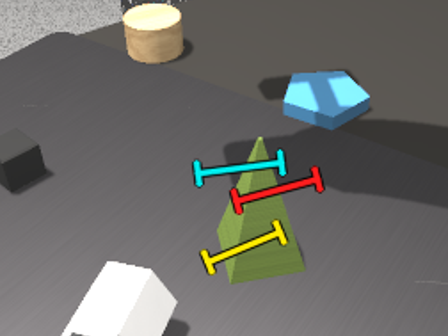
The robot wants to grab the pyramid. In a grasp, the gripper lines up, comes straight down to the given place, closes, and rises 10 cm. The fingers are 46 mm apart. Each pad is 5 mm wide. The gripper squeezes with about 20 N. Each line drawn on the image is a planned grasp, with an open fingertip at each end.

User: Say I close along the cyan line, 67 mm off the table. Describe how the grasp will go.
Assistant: It's held firmly, and lifts cleanly.
